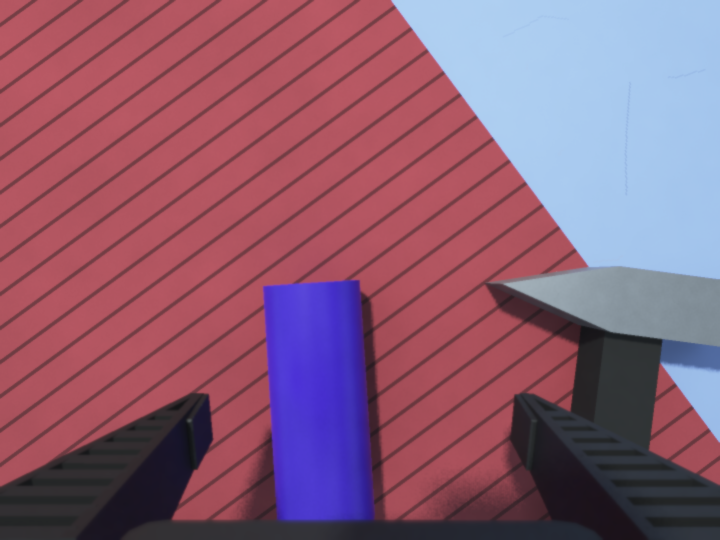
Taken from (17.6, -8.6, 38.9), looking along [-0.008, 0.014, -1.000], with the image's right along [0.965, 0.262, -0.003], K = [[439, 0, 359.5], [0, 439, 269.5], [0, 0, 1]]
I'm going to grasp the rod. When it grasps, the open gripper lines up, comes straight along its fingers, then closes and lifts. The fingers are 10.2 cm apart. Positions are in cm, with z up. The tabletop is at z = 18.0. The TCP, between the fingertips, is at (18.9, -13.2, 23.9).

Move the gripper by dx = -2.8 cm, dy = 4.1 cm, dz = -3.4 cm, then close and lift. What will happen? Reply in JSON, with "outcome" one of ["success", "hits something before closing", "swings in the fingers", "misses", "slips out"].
{"outcome": "success"}

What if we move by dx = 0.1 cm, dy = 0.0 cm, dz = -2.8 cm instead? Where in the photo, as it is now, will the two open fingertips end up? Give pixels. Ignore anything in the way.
(237, 395) and (489, 395)

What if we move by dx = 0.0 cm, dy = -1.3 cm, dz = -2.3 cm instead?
(223, 429) and (482, 429)

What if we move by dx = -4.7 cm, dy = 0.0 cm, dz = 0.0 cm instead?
(78, 378) and (377, 378)
